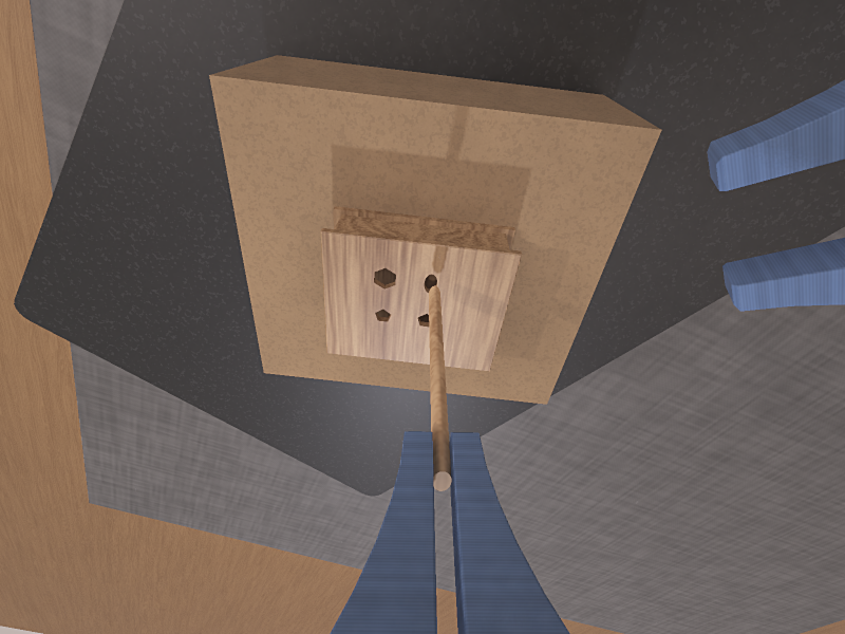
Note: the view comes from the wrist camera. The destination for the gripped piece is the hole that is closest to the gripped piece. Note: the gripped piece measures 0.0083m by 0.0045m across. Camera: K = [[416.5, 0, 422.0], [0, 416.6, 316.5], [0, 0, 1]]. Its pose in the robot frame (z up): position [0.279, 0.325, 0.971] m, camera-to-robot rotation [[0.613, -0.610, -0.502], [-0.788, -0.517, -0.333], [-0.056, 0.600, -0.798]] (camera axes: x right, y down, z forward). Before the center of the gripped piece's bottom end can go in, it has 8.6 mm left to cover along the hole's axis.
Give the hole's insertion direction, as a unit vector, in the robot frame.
[0.00, 0.00, -1.00]
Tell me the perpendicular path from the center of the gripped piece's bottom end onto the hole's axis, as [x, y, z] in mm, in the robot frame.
[-1.5, 1.1, 0.0]
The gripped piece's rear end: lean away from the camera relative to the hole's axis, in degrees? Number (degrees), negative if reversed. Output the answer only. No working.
0
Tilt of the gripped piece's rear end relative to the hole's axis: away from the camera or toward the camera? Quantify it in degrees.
0 deg
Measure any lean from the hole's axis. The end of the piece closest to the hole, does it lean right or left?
It leans left.
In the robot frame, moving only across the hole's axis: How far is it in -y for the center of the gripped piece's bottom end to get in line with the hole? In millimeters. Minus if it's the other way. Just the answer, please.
-1.1
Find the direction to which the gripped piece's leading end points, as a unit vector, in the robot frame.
[-0.03, 0.05, -1.00]
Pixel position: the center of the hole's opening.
(430, 283)
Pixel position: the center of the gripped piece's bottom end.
(434, 295)
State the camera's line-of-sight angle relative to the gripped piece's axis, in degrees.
34 deg
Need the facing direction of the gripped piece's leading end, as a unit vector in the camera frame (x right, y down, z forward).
[0.00, -0.61, 0.79]
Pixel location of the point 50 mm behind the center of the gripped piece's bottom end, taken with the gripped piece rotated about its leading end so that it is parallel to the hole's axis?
(428, 392)
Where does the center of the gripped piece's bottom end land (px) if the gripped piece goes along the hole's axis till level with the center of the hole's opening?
(435, 283)
